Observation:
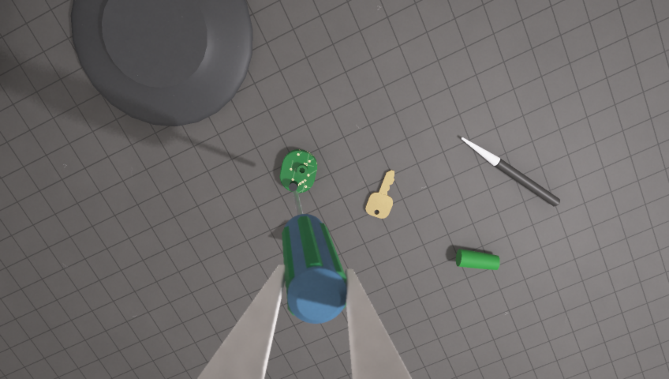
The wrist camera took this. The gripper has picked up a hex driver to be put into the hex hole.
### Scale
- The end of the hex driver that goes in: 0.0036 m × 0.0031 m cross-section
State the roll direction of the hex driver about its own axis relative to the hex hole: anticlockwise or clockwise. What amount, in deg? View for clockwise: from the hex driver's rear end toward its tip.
Hard to tell from this view: somewhere between 18.0 deg clockwise and 31.0 deg anticlockwise. A closer look or another angle would help.
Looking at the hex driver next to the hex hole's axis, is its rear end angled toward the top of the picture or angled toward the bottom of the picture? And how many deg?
Up, 1.0 deg
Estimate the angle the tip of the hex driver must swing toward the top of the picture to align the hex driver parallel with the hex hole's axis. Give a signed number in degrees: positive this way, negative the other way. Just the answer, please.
1.0
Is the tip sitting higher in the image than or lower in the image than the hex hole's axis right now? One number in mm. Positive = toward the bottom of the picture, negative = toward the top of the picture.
9.0
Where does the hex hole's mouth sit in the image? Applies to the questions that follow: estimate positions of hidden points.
[302, 170]
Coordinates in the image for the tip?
[295, 192]
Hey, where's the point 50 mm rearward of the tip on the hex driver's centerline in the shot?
[300, 214]
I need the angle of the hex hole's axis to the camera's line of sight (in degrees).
13.2 deg
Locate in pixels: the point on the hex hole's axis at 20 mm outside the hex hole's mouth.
[299, 176]
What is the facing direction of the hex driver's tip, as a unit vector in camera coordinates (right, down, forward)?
[-0.14, -0.24, 0.96]
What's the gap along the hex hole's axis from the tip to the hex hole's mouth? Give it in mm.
Hard to tell when looking along the axis: about 18 to 50 mm. A side view would settle it.
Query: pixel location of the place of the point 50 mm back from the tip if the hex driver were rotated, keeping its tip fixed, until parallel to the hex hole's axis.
[287, 216]
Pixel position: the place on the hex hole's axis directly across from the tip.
[298, 179]
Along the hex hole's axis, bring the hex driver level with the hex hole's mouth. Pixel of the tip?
[299, 182]
